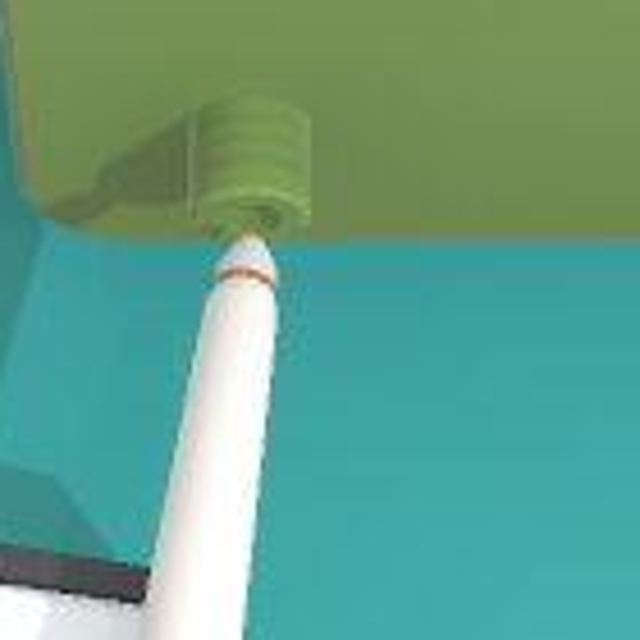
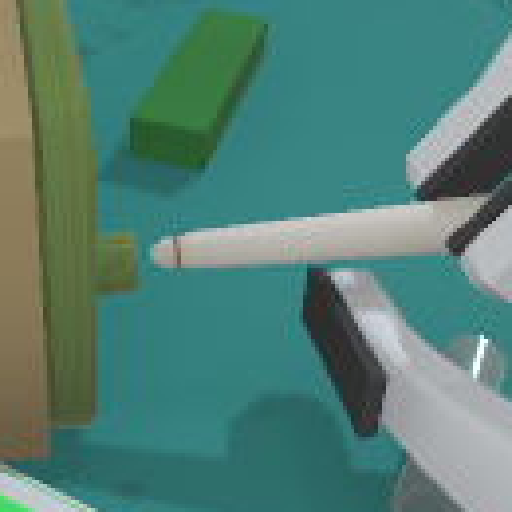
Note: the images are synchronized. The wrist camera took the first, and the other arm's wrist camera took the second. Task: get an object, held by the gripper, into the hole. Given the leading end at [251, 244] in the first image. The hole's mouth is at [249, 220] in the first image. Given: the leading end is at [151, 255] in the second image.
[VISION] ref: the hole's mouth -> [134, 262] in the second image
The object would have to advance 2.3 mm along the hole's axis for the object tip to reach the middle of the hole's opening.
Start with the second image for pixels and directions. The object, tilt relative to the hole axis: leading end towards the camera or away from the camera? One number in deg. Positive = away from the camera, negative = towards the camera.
13
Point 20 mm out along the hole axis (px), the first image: [252, 489]
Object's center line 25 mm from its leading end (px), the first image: [201, 562]
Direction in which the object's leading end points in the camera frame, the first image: [0.15, -0.93, 0.33]
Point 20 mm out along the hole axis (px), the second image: [272, 251]
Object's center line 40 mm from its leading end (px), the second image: [433, 227]
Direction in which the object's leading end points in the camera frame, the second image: [-0.98, 0.10, 0.17]
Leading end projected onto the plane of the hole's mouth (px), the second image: [134, 256]
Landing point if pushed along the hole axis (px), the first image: [251, 213]
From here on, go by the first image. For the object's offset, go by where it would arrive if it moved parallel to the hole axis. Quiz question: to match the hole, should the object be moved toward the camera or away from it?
Away from it
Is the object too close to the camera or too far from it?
Too close
